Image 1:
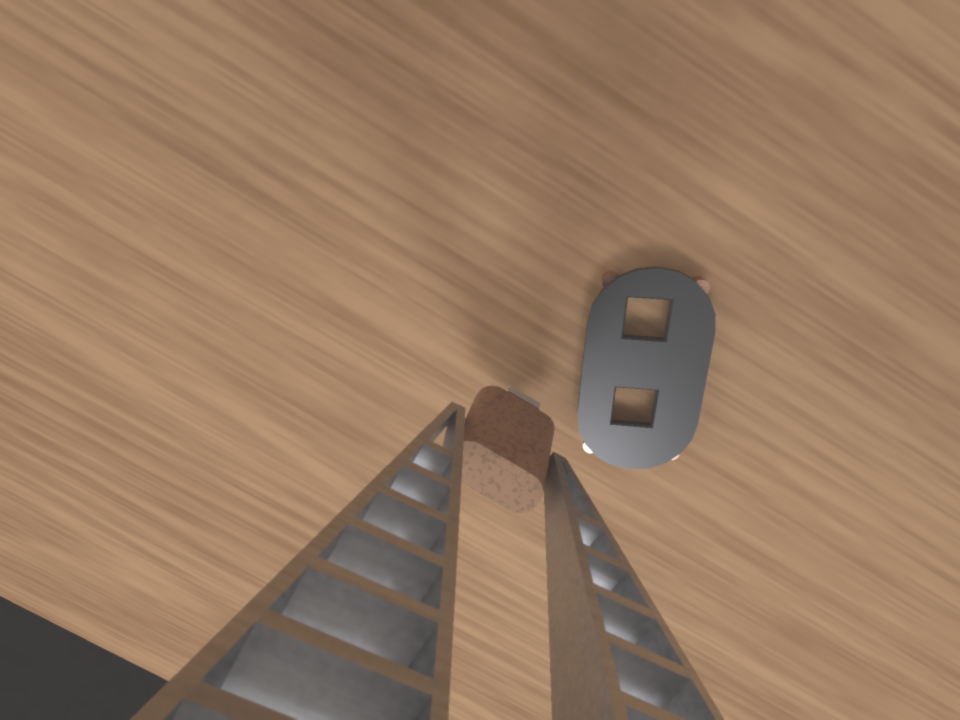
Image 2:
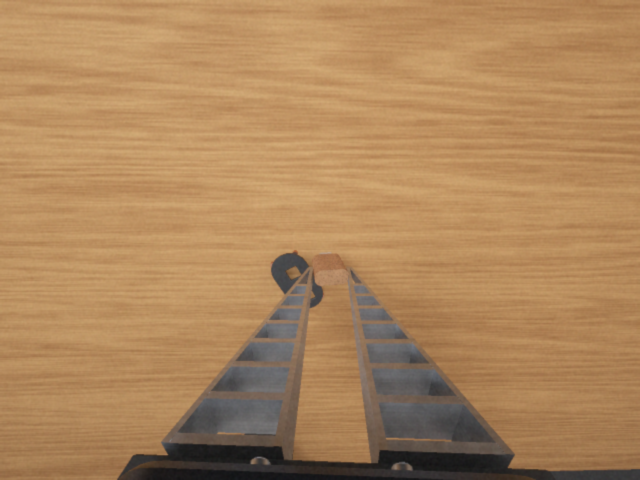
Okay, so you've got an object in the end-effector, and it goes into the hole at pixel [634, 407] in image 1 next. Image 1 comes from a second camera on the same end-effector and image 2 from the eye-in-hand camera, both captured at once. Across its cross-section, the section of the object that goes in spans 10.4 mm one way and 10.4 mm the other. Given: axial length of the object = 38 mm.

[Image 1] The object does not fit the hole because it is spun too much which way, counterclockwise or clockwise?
clockwise

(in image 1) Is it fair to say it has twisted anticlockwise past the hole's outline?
No

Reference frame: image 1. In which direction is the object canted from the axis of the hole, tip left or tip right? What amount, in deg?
right, 5.2°
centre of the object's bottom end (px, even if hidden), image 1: (516, 406)
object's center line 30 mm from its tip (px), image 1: (499, 460)
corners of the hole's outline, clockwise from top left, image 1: (616, 388), (657, 391), (651, 426), (611, 423)
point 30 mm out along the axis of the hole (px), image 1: (648, 462)
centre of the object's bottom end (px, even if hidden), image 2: (325, 257)
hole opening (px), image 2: (293, 273)
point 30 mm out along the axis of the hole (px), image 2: (289, 292)
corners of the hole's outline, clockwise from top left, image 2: (284, 271), (295, 266), (301, 275), (291, 281)
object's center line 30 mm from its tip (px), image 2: (330, 272)
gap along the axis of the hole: 3 mm
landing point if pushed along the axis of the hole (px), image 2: (325, 256)
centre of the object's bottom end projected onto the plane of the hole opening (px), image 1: (517, 402)

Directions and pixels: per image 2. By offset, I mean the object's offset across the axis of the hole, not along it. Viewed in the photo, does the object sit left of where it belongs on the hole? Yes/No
No

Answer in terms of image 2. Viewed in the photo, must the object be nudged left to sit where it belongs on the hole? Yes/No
Yes
